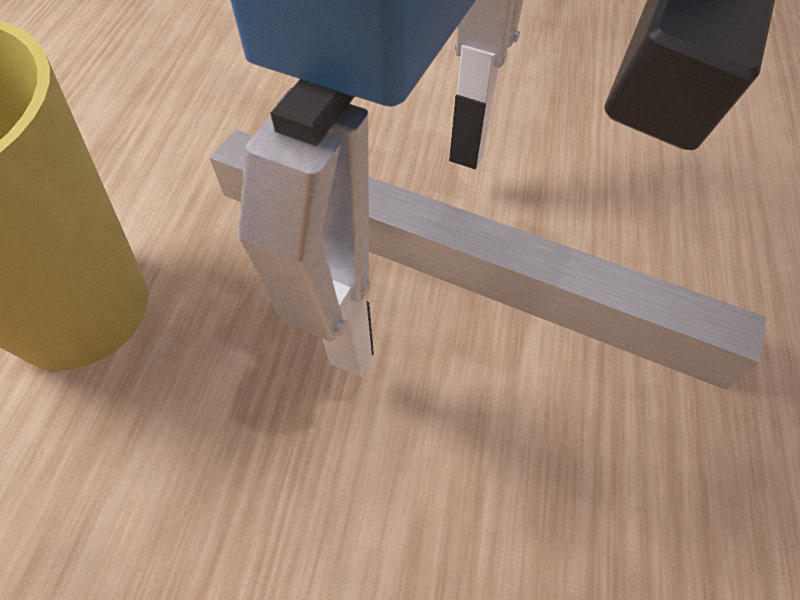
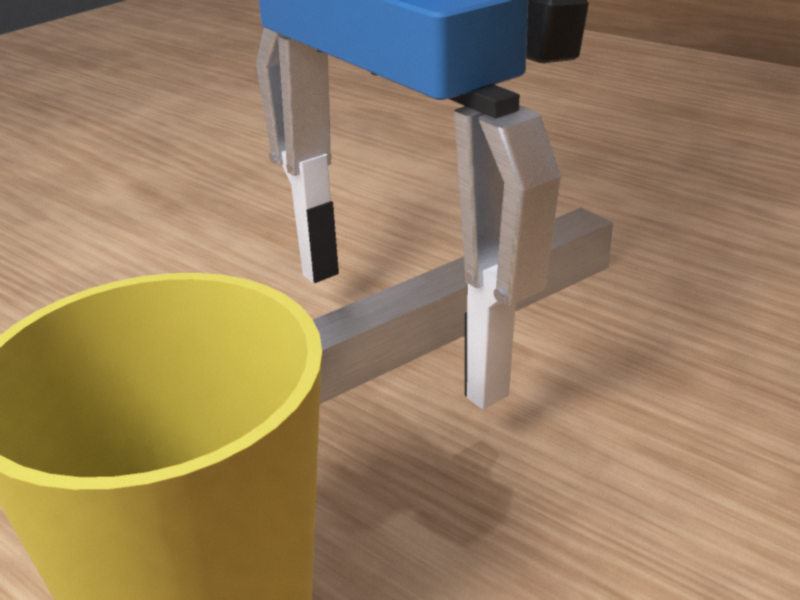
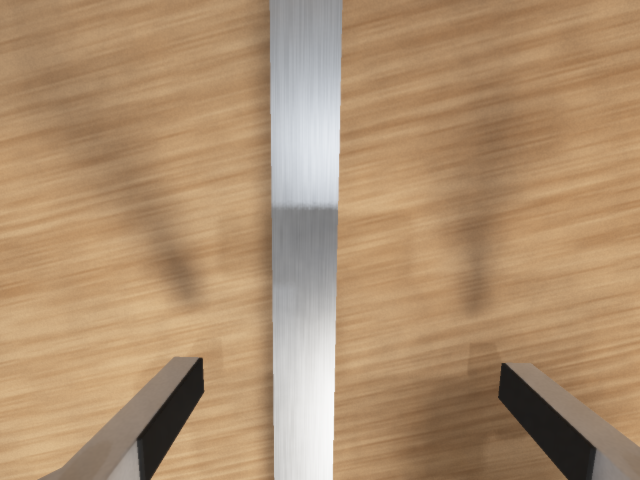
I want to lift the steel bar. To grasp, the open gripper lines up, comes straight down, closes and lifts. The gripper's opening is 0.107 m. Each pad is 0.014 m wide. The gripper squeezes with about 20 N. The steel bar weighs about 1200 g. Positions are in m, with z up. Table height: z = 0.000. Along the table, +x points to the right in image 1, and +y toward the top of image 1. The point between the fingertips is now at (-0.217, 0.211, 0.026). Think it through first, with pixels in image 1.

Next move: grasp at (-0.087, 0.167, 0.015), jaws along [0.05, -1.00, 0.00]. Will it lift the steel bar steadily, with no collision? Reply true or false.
Open fingertips: (691, 245) and (786, 483)
Their height above the table: 0.015 m
Way in: clear.
The fingers overlap it by 0.012 m from their tips.
Width at the pads: 0.028 m
Once gripped, the pads press on it about 15° from head-on.
Weight: about 1200 g
Center of mass: (459, 248), 0.120 m horizontally from the middle of where it's gripped
That's more twist than the pads can resist.
Answer: false
